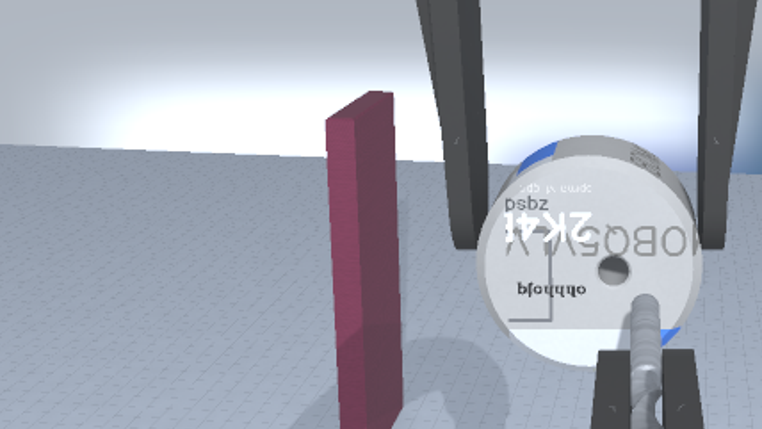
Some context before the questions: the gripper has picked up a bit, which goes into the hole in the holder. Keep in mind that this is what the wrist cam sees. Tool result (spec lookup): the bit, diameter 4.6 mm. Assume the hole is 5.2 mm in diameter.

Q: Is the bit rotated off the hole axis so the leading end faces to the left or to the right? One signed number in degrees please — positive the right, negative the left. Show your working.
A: Leading end at (645, 306)
30 mm back along its center line: (646, 379)
If it were straight, that would be at (646, 379)
The difference has a component of 0.0 px to the right
At about 7.35 px/mm, that's 0.0 / 7.35 = 0.0 mm
Its tail end leans asin(0.0 / 30) = 0° that way
Answer: 0
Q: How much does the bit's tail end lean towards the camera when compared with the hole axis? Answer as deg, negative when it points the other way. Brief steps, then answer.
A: If it were straight, the bit would be seen about 19° from end-on
It's seen about 19° from end-on
Its tail end leans 19 - 19 = 0°
Answer: 0
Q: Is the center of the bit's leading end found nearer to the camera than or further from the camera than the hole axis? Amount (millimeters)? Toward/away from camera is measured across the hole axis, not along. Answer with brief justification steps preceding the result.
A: Leading end at (645, 306), hole at (613, 272)
Gap along the axis ≈ 8.7 mm
Pushed straight in, it lands at (644, 289)
Its miss has a component of 16.3 px further from the camera
Scale that way ≈ 5.67 px/mm
Offset = 16.3 / 5.67 = 2.9 mm
Answer: further, 2.9 mm
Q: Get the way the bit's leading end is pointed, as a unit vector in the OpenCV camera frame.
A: [0.00, -0.27, 0.96]
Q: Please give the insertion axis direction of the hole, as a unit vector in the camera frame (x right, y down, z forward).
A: [0.00, -0.27, 0.96]
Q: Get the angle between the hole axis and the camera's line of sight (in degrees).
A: 18°
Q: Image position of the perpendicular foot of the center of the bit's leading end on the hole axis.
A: (612, 288)
